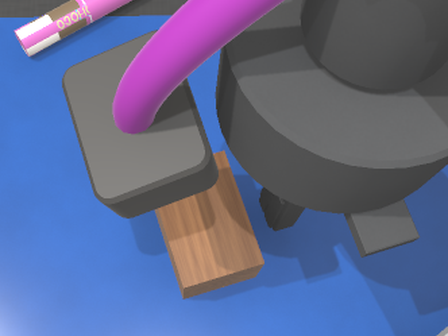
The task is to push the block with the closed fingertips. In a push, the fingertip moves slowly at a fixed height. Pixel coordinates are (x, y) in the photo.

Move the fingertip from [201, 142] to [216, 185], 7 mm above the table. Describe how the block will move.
It slides, and turns clockwise by about 10° (seen from above).
